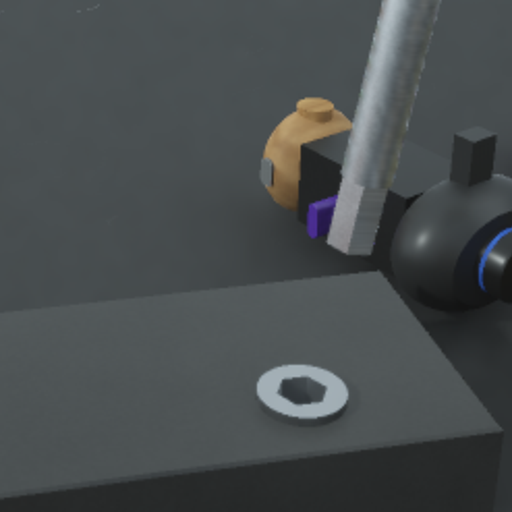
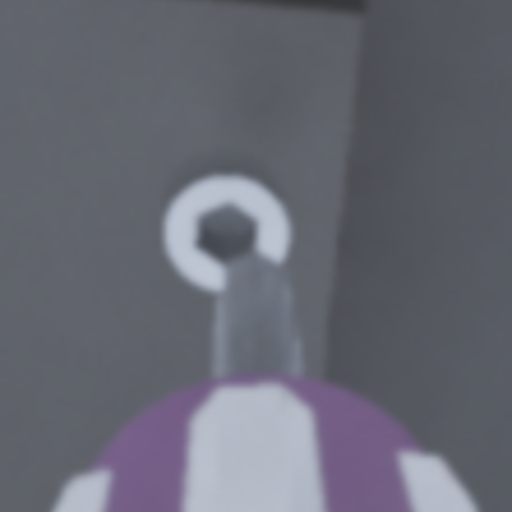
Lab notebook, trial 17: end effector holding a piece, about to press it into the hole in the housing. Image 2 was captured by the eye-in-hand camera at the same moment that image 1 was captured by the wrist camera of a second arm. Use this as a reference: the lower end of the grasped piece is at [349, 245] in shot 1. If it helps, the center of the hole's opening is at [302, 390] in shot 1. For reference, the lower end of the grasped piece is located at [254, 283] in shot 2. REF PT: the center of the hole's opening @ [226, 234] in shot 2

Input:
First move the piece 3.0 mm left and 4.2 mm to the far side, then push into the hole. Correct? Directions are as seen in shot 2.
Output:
Not yet. Swing the piece's back end 9 degrees to the far side, pivoting on its tip. Then make that move, and guide it straight in.
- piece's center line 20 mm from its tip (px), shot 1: [384, 105]
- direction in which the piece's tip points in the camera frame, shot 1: [-0.15, 0.91, 0.38]
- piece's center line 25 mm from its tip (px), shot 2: [256, 349]
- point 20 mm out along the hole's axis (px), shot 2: [219, 306]
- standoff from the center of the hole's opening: 24.1 mm
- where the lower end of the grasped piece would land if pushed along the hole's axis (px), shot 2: [259, 198]
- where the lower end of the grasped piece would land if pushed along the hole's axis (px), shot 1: [338, 399]
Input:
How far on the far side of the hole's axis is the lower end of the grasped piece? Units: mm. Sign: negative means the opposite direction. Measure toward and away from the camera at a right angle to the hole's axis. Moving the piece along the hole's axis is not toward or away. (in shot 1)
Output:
-1.2
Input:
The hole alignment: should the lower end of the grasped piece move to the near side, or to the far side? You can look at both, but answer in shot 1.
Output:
far side
